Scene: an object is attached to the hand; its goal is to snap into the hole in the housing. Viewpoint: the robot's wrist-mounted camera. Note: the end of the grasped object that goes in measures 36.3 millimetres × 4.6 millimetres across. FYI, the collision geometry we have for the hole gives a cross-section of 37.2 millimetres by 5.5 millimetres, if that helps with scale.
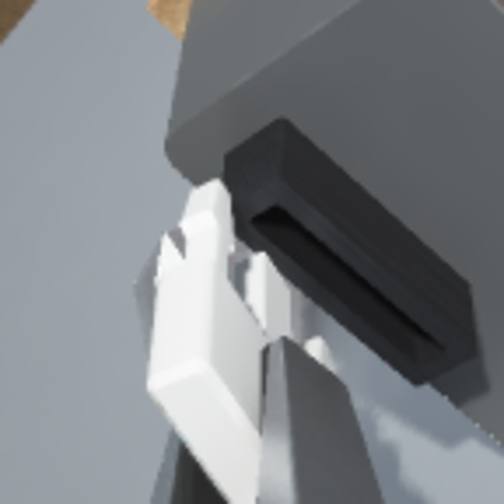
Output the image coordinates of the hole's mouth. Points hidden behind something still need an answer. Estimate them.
(351, 288)
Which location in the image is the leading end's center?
(262, 275)
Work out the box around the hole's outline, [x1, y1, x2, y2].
[247, 202, 449, 368]
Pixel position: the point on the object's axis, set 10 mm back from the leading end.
(262, 324)
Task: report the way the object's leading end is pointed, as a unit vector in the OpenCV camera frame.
[0.00, -0.37, 0.93]
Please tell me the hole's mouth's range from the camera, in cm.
19.6 cm
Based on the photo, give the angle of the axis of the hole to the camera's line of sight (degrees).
46.3 deg
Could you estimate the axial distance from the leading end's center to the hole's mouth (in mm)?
4.6 mm
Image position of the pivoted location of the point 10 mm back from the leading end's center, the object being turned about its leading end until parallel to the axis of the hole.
(258, 332)
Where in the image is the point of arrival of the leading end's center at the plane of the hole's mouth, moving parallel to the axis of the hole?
(264, 250)
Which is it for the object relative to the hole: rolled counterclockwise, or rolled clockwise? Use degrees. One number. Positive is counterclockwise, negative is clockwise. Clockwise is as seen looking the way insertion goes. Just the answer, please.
-13.9
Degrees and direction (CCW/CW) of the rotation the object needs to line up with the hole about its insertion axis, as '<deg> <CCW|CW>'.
13.9 CCW
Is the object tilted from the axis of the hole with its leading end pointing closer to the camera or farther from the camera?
farther
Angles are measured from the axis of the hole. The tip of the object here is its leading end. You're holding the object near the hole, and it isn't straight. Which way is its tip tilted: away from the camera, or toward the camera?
away
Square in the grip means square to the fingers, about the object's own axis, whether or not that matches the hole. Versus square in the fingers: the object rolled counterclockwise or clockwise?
clockwise
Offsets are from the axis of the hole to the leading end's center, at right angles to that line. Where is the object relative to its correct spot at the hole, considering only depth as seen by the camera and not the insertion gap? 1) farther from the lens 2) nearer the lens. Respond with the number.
2
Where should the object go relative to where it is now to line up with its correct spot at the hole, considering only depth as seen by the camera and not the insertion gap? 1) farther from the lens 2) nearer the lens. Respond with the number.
1
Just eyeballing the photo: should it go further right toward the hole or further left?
It should go further right.
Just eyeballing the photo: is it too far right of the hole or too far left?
It's too far left.
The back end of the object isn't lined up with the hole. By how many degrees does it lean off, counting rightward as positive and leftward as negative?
+3.2°
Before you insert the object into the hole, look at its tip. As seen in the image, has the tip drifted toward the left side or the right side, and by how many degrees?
The left side, 3.2 degrees
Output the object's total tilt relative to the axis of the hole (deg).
9.1 deg
